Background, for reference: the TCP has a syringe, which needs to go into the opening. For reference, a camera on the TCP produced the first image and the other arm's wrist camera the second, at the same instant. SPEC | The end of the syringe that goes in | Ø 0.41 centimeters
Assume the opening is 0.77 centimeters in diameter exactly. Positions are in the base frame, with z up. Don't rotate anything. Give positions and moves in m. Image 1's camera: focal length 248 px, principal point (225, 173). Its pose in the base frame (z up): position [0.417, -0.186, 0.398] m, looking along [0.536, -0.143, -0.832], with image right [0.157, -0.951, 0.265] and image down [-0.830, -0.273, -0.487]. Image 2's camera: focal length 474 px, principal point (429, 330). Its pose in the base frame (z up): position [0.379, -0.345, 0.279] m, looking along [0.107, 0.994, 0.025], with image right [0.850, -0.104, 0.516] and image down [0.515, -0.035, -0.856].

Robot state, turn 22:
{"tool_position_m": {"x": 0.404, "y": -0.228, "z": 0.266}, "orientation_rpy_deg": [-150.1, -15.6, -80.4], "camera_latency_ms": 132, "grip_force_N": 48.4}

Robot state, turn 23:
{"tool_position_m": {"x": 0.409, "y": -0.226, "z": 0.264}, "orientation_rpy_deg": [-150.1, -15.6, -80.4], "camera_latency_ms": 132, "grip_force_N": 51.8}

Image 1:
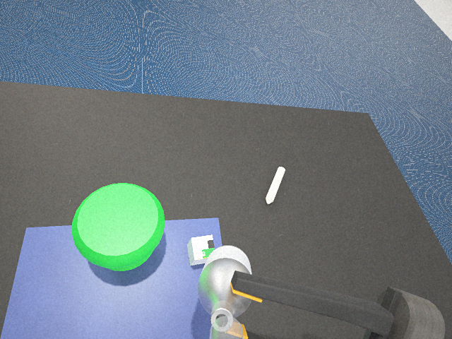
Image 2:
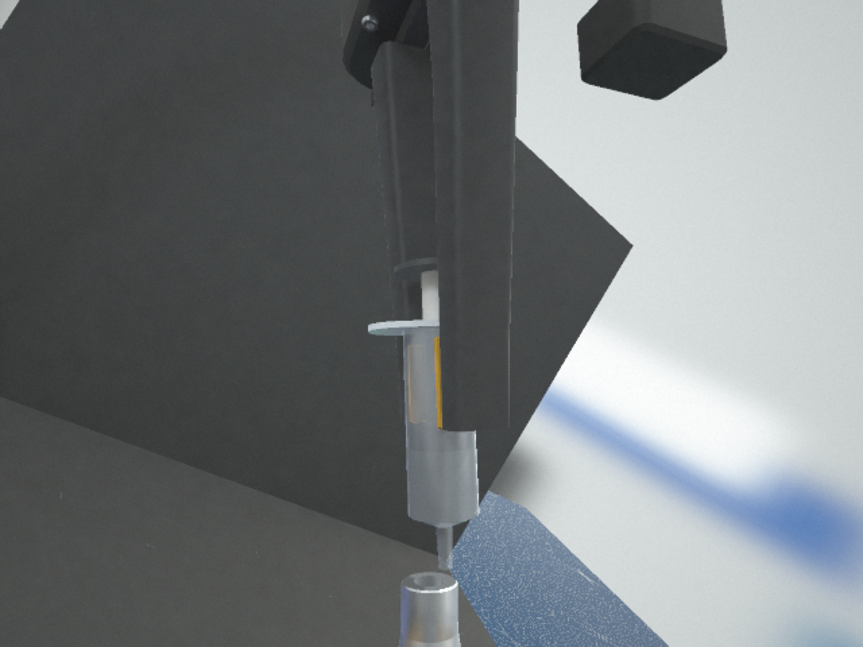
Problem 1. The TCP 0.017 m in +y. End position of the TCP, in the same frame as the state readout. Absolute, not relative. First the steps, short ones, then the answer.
Now at {"x": 0.409, "y": -0.226, "z": 0.264}
Move by {"x": 0.000, "y": 0.017, "z": 0.000}
x: 0.409 + 0.000 = 0.409
y: -0.226 + 0.017 = -0.209
z: 0.264 + 0.000 = 0.264
Answer: {"x": 0.409, "y": -0.209, "z": 0.264}
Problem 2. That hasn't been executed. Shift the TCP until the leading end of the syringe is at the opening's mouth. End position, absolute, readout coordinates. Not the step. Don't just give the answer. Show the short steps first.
Now at {"x": 0.409, "y": -0.226, "z": 0.264}
Move by {"x": -0.001, "y": 0.001, "z": -0.005}
x: 0.409 - 0.001 = 0.408
y: -0.226 + 0.001 = -0.225
z: 0.264 - 0.005 = 0.259
Answer: {"x": 0.408, "y": -0.225, "z": 0.259}
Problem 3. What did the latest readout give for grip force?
51.8 N
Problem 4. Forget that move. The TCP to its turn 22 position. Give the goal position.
{"x": 0.404, "y": -0.228, "z": 0.266}
